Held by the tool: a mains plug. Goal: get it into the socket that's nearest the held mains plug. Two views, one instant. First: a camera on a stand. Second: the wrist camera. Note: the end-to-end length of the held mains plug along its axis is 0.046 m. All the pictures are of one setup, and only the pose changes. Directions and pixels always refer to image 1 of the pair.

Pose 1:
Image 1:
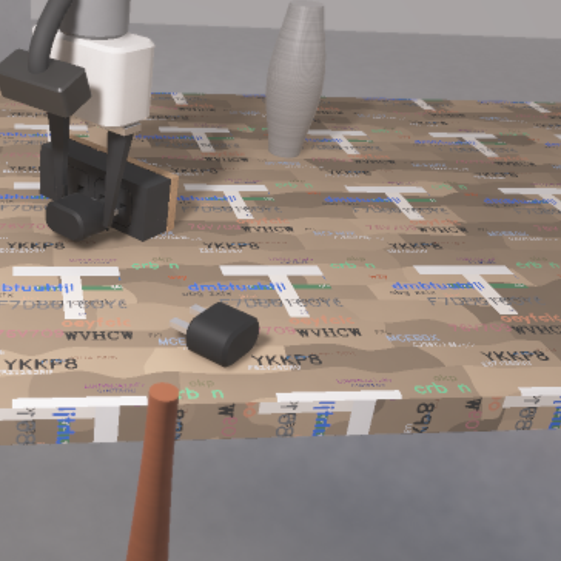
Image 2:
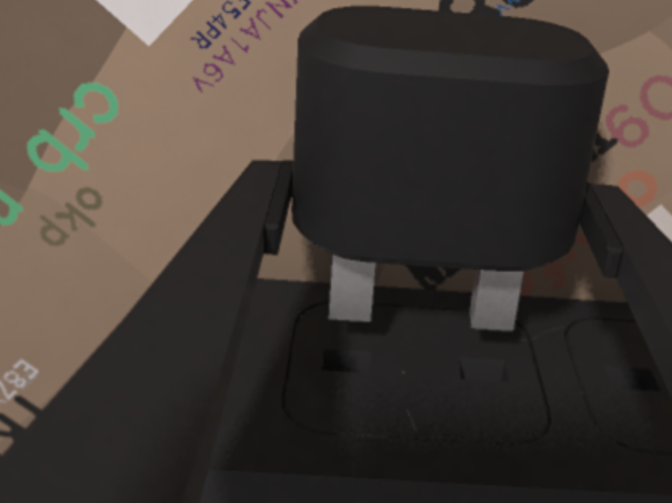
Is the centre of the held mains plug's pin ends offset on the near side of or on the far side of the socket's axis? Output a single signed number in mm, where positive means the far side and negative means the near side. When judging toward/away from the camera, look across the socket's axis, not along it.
0
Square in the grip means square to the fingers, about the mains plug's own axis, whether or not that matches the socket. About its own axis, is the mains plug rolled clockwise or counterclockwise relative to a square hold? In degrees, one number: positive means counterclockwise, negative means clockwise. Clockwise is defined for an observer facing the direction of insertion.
0
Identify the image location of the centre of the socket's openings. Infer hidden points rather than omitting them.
(112, 202)

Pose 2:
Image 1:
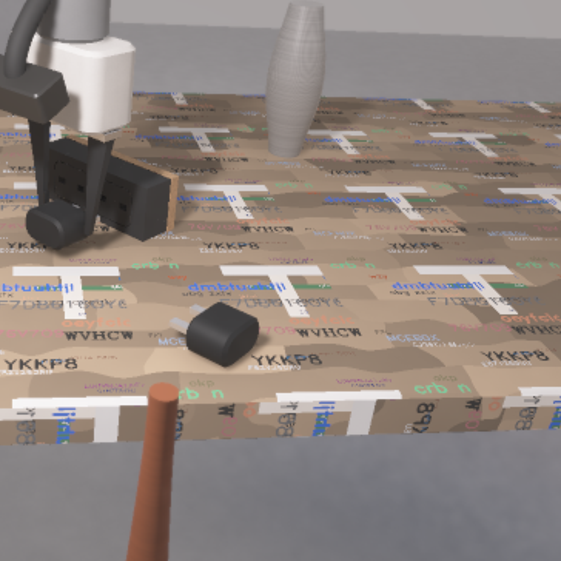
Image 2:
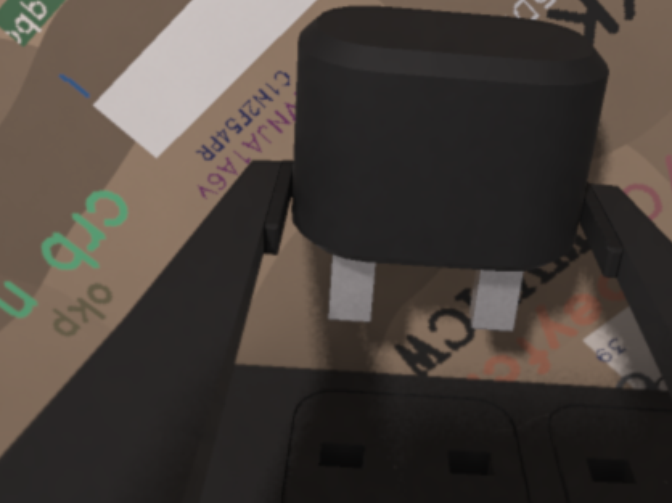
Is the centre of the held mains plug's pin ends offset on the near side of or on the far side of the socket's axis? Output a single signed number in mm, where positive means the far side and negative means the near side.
-1
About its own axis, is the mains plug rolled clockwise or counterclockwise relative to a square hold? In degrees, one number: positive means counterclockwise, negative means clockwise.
0
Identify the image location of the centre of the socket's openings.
(112, 202)

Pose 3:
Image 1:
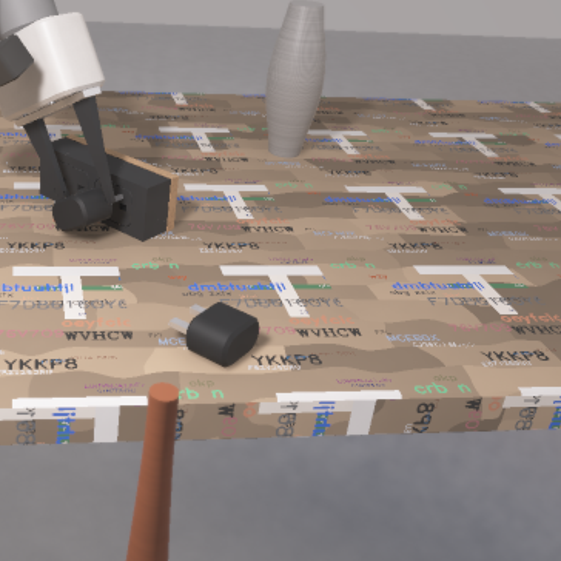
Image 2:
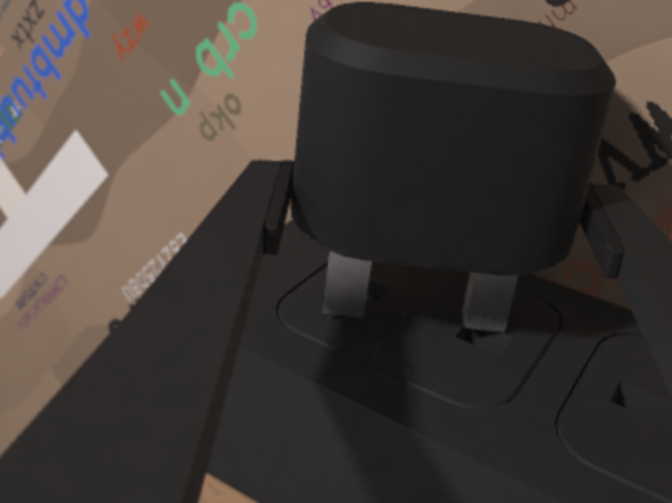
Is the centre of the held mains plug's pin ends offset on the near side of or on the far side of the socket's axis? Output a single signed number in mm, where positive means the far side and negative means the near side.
-2
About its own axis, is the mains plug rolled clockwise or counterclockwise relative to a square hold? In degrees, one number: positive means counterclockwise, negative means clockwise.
0
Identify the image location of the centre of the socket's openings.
(112, 202)

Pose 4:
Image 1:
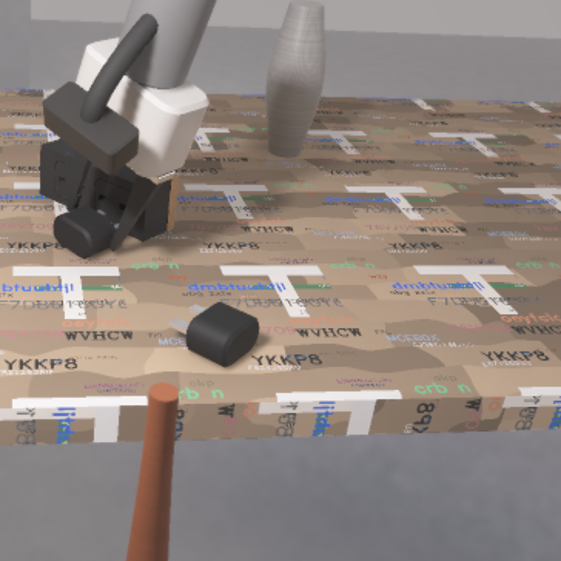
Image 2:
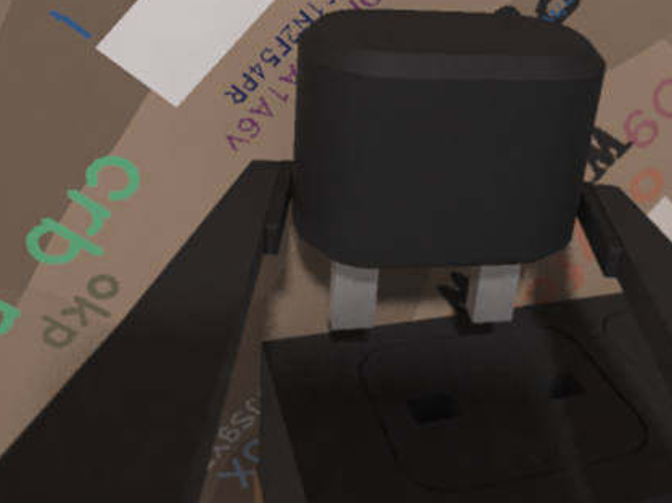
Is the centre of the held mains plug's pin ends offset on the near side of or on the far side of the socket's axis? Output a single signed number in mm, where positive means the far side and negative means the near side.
-6
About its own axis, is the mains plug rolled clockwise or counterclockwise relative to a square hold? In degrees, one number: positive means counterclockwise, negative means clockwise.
10
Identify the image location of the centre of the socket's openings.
(112, 202)
